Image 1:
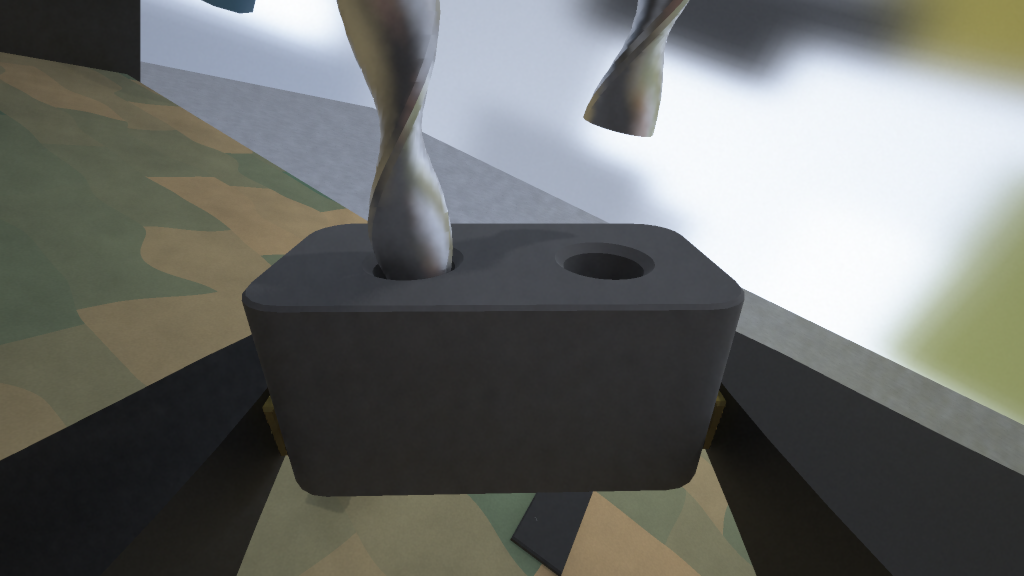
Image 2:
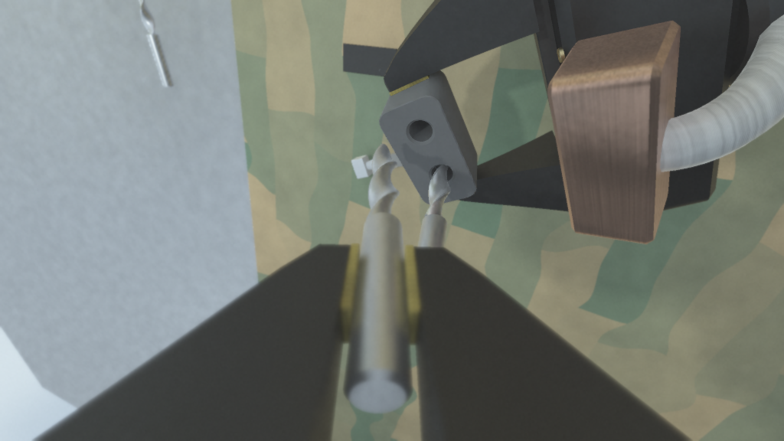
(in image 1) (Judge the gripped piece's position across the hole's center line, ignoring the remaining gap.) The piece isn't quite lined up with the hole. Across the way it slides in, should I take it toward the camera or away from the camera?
toward

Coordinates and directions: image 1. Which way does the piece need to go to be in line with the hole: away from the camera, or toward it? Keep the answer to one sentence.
It needs to go toward the camera.

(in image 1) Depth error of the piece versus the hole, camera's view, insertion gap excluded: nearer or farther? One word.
farther

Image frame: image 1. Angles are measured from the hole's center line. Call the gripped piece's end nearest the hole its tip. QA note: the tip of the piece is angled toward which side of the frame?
Left

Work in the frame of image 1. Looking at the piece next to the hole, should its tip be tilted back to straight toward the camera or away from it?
Its tip should be tilted back toward the camera.

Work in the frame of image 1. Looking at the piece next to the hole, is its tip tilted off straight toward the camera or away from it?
Its tip is tilted off away from the camera.

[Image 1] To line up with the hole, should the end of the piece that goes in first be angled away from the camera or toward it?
toward
